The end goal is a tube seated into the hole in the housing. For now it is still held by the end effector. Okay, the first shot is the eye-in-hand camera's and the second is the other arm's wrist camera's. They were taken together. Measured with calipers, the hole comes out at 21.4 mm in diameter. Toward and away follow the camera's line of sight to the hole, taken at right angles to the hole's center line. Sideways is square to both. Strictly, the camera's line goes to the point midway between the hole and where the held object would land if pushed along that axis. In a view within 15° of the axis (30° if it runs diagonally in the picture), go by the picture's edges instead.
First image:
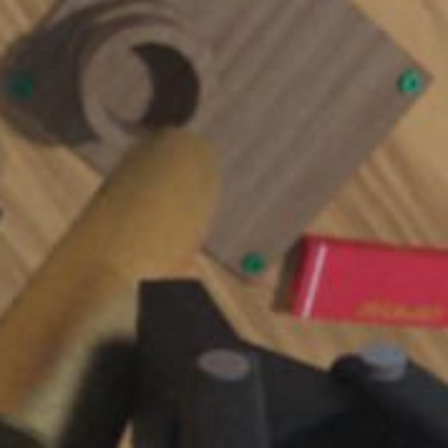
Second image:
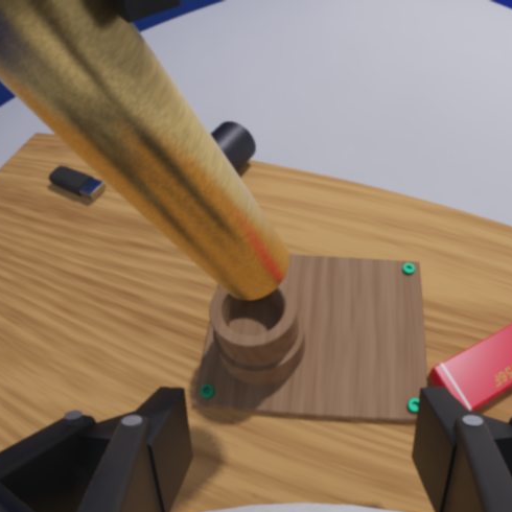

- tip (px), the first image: (170, 177)
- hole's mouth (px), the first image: (149, 92)
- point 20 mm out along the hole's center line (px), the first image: (161, 117)
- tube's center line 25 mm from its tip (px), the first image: (144, 225)
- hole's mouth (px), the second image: (252, 306)
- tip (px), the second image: (254, 265)
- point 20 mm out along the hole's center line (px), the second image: (243, 270)
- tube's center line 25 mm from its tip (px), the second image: (209, 214)
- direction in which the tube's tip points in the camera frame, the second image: [0.29, 0.36, 0.89]
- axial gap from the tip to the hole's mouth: 31.1 mm
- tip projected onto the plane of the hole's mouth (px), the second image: (266, 323)
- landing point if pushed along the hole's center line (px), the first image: (151, 130)
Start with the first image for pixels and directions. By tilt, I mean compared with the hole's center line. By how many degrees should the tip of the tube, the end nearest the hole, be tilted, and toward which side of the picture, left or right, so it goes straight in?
15.9° to the left
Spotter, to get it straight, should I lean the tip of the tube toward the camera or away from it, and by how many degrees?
Toward the camera, 7.7°
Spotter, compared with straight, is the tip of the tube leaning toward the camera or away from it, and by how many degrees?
Away from the camera, 7.7°
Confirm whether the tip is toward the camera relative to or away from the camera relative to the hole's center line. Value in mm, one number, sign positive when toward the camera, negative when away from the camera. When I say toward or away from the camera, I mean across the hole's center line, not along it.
-8.0
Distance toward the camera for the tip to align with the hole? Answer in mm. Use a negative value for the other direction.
8.0
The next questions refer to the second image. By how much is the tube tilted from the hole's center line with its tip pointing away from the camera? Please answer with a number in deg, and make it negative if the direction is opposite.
5.6
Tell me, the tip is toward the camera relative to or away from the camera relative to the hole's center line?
toward
